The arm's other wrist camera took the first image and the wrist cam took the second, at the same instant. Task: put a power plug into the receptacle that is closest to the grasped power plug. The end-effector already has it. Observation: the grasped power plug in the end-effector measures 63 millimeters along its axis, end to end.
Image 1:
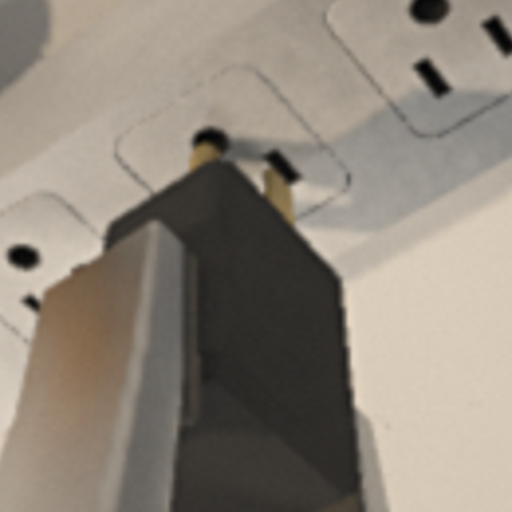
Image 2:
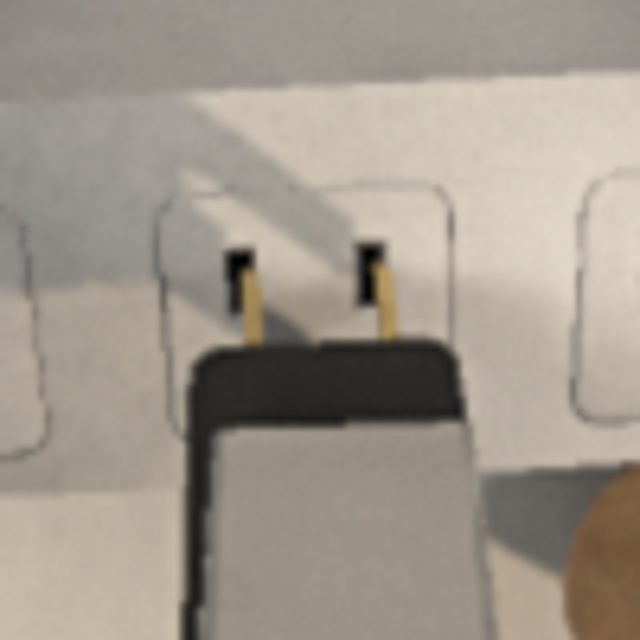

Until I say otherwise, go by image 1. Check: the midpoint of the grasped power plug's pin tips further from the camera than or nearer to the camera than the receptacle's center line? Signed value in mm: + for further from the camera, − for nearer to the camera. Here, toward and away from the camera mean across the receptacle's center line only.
0.7
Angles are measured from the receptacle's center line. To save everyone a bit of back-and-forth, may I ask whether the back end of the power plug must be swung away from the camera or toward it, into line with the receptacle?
Away
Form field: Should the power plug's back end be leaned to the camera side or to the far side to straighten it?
The back end should be leaned 3° to the far side.
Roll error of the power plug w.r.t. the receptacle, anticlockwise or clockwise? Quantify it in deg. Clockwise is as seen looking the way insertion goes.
0°
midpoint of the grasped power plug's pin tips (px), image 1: x=227, y=179
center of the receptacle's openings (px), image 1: x=233, y=166
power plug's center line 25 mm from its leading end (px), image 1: x=225, y=277
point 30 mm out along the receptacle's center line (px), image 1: x=232, y=291
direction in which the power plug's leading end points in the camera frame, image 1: [0.02, -0.50, 0.87]
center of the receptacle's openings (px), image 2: x=307, y=320
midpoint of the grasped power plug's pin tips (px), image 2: x=320, y=335
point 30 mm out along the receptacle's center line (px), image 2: x=326, y=515
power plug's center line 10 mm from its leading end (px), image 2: x=323, y=399
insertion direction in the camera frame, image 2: [-0.07, -0.51, 0.86]
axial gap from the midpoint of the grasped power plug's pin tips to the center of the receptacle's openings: 2.6 mm
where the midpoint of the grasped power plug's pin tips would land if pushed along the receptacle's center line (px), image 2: x=318, y=320
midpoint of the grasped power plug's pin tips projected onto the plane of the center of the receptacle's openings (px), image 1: x=227, y=169
